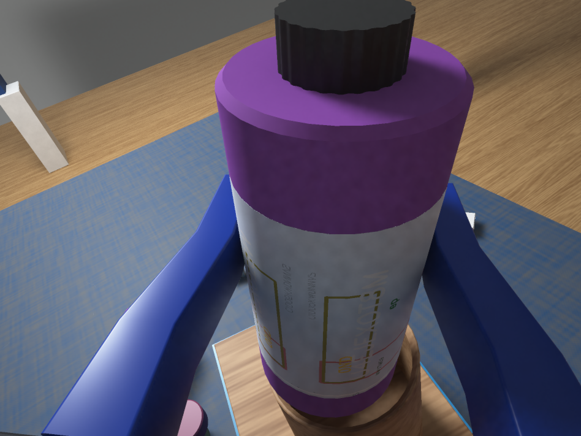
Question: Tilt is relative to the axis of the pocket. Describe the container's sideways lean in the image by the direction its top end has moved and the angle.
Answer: Right, 10°
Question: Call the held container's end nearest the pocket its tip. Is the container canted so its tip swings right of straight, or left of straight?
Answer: Left
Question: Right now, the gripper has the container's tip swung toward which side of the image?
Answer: Left
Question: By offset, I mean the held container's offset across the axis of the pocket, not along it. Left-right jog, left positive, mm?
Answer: -5 mm
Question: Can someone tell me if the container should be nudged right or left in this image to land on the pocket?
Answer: It should be nudged right.
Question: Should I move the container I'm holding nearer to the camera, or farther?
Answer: I should move it farther.
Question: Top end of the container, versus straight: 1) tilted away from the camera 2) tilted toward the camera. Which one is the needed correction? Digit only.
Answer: 1
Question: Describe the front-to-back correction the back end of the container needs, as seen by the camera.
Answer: Leaning away from the camera
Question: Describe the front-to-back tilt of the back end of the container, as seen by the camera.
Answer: Leaning toward the camera
